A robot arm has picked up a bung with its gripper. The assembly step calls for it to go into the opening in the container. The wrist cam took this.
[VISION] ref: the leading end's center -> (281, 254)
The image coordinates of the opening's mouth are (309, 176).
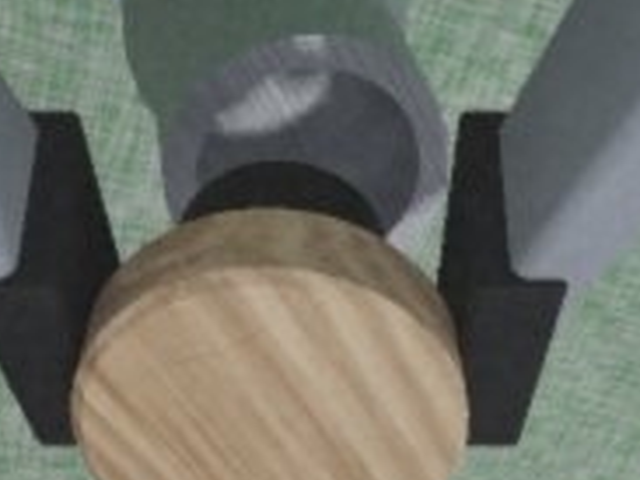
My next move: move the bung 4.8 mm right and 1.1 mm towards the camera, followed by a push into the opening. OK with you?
Not yet. Tilt the bung's back end 9 degrees right, pivoting on its leading end. Then make that move, and slide it straight in.
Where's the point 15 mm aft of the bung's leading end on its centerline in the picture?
(275, 351)
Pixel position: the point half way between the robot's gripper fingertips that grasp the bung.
(280, 364)
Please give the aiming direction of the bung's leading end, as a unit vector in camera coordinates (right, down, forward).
[0.00, -0.67, 0.74]
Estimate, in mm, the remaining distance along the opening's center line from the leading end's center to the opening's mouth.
11.0 mm
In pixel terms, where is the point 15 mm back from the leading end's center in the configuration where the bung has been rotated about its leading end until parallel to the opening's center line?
(303, 348)
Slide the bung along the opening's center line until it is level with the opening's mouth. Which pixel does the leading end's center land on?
(267, 196)
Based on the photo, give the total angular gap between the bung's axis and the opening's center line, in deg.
10 degrees
